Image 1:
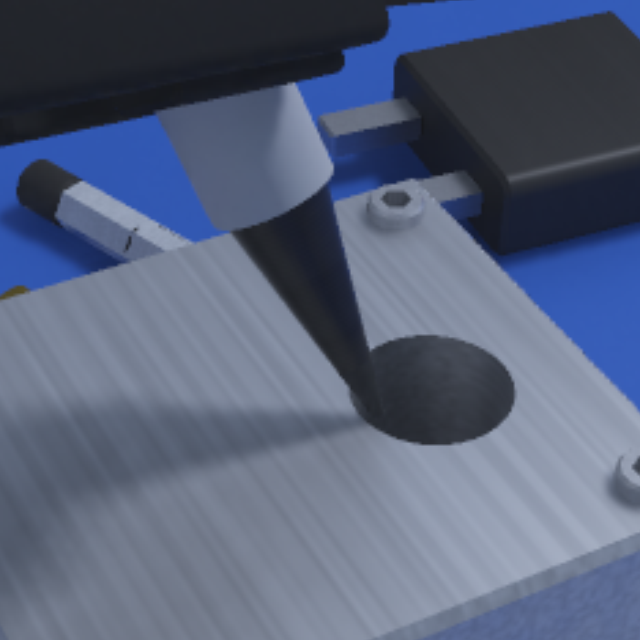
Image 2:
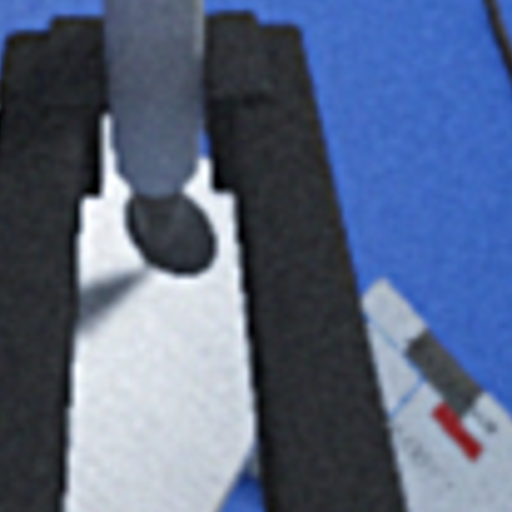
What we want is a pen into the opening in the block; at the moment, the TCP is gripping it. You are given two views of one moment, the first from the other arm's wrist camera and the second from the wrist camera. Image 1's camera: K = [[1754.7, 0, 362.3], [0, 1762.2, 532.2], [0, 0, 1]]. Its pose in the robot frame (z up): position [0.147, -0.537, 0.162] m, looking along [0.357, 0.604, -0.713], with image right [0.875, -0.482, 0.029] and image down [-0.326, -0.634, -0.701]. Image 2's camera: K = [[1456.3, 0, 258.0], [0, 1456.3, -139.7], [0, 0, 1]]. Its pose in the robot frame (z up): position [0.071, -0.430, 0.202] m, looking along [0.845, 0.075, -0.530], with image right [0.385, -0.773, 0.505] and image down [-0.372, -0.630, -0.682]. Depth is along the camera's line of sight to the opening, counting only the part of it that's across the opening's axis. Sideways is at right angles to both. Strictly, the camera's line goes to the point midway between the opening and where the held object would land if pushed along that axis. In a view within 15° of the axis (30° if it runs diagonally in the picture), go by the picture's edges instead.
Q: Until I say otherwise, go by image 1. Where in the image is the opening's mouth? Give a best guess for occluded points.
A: [431, 388]

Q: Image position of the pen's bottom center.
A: [378, 414]

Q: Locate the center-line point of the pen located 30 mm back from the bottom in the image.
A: [228, 103]

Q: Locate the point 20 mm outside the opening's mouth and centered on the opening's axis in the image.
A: [445, 199]

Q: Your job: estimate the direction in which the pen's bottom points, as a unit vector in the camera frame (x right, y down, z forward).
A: [0.40, 0.78, 0.48]

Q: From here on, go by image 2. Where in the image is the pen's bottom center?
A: [159, 261]

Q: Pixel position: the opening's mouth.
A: [170, 229]

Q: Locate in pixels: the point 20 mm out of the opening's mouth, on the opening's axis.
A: [245, 142]

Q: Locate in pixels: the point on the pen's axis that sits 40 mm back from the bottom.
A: [154, 57]

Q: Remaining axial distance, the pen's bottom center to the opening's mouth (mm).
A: 0 mm

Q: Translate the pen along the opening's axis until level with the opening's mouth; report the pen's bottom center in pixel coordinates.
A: [157, 263]

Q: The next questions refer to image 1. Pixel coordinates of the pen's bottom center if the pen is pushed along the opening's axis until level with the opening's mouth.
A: [378, 417]

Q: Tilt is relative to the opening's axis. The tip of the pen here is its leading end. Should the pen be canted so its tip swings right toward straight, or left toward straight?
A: Left

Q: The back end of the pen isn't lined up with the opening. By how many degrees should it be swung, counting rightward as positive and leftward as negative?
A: +25.9°

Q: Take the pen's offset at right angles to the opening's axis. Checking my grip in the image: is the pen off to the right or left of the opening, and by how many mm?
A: Left, 5 mm

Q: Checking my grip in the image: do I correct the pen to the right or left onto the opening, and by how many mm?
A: Right, 5 mm

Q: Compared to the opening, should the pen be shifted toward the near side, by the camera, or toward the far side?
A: Toward the far side, 4 mm.

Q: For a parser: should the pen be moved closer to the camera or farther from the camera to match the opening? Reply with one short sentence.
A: It should be moved farther from the camera.

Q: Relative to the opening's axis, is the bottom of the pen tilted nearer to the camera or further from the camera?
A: Nearer

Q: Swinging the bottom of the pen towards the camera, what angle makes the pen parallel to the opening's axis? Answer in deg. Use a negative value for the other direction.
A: -12.7

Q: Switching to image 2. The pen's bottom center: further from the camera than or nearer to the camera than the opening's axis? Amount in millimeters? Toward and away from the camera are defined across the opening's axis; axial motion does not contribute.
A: Nearer, 6 mm

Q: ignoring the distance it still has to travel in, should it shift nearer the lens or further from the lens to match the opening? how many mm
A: further from the lens, 6 mm

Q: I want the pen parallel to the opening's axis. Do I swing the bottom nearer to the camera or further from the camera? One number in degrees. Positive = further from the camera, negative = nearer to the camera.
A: -18.1
